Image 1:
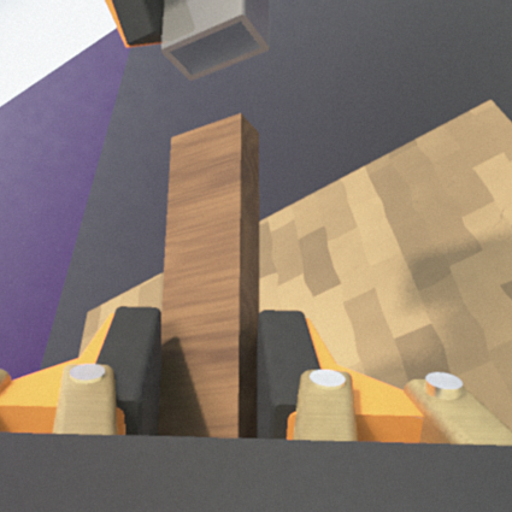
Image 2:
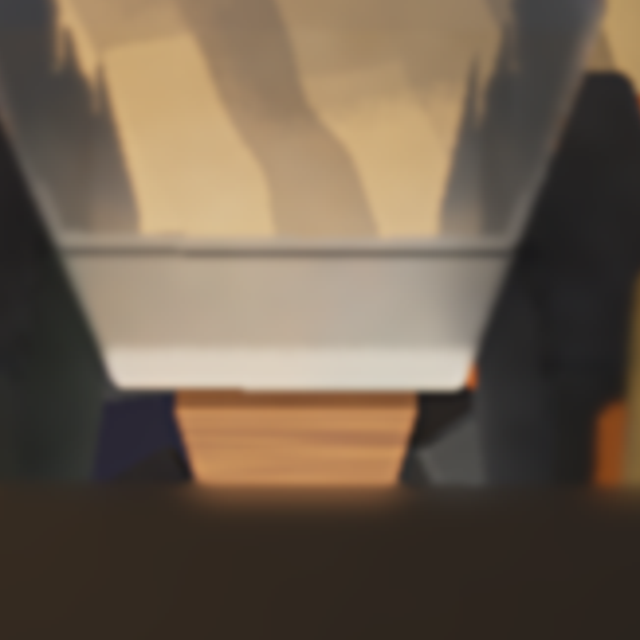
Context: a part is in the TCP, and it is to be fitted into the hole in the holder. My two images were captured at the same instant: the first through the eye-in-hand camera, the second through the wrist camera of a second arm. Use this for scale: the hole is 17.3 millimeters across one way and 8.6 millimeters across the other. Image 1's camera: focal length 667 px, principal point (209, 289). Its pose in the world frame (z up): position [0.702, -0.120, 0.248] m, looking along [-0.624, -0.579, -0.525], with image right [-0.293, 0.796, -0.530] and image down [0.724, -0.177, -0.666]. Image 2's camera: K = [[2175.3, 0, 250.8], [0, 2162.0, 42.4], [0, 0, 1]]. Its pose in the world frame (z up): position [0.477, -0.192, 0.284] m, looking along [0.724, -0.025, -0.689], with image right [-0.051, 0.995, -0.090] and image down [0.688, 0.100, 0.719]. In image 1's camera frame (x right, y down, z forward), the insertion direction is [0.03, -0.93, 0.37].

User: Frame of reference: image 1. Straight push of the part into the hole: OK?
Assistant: Yes. It's lined up and straight, so slide it straight in.

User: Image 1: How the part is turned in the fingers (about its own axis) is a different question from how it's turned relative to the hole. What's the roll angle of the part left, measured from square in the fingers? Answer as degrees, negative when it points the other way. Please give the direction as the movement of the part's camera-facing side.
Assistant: +32

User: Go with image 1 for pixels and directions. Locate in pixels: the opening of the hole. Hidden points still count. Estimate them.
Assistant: (215, 49)

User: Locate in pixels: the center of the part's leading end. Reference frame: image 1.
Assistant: (214, 135)

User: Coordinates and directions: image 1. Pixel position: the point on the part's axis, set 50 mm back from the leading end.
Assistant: (208, 382)

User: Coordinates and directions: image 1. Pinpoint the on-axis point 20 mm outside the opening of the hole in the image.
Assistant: (212, 129)

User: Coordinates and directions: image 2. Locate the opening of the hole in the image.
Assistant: (289, 288)

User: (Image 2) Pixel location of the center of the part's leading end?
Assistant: (295, 356)

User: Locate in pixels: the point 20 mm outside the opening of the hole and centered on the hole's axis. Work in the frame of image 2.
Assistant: (290, 356)

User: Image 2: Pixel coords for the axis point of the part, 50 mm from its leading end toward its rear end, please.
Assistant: (296, 468)

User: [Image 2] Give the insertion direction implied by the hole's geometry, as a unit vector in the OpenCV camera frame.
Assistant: [-0.02, -0.34, -0.94]

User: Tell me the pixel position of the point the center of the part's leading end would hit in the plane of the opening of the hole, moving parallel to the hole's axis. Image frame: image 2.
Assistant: (295, 283)

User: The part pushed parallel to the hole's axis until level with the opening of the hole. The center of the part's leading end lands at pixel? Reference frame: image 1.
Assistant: (217, 50)
